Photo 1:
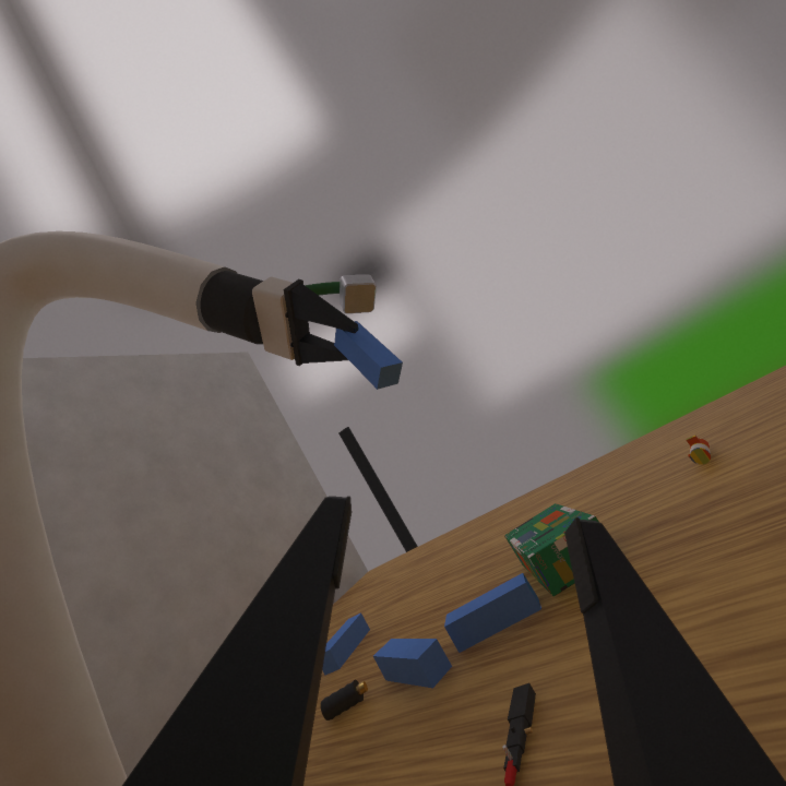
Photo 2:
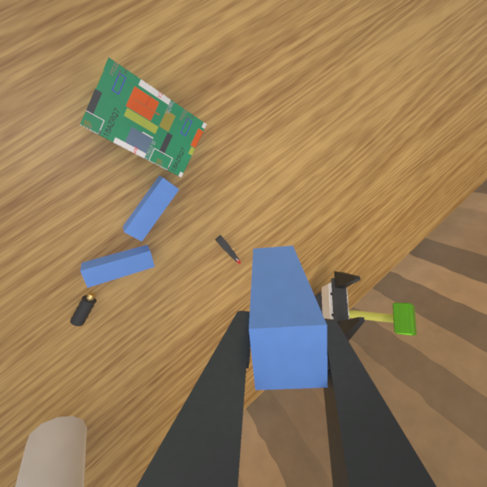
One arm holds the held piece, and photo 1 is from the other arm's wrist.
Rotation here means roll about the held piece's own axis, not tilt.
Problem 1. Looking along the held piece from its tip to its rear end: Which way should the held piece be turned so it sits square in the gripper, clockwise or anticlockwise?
anticlockwise
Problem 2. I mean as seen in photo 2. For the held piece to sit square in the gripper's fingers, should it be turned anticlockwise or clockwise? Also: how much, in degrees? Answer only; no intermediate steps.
clockwise, 10°
